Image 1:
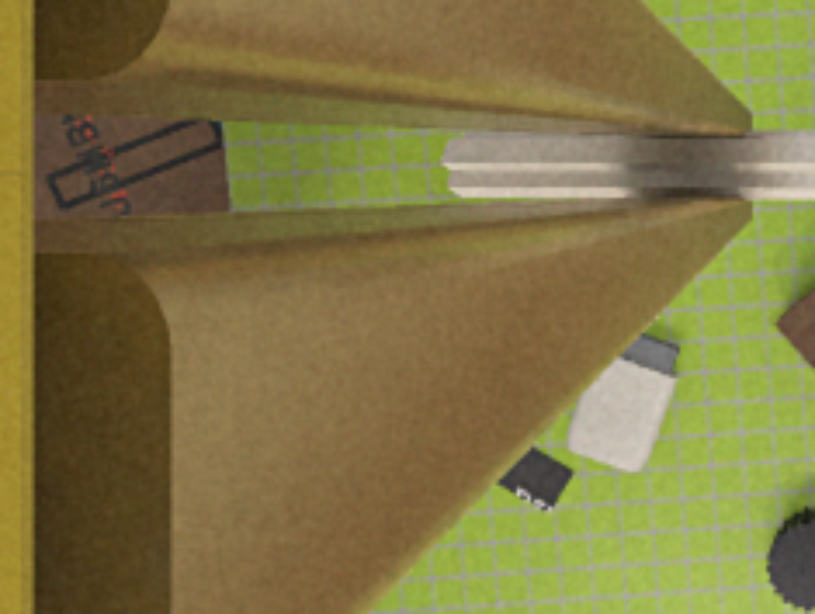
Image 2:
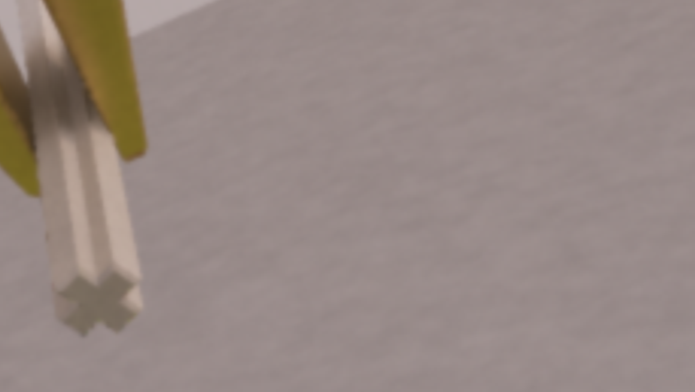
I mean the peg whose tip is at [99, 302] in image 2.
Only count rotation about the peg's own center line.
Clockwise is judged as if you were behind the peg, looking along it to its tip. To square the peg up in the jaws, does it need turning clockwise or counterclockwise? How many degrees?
Counterclockwise, 26 deg

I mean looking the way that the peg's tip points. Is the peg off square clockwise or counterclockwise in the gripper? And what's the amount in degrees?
Clockwise, 26 deg
